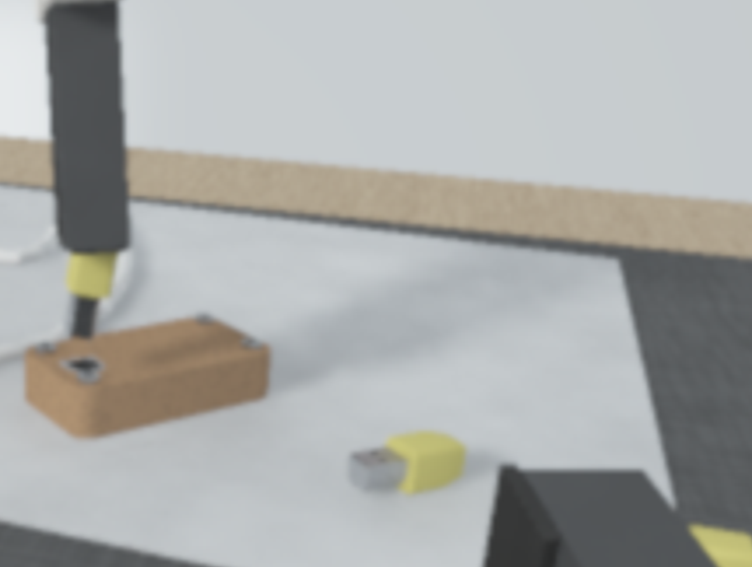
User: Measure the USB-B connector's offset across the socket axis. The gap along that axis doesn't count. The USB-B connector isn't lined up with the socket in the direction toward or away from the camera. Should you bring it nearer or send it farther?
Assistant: Farther
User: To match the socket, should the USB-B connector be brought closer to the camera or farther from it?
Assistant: Farther
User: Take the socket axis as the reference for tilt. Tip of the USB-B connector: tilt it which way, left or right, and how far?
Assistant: 9° to the right
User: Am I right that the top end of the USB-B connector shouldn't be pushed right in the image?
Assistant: Yes
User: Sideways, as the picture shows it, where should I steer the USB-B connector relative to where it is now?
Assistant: Further right
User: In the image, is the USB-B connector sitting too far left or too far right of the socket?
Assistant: Left
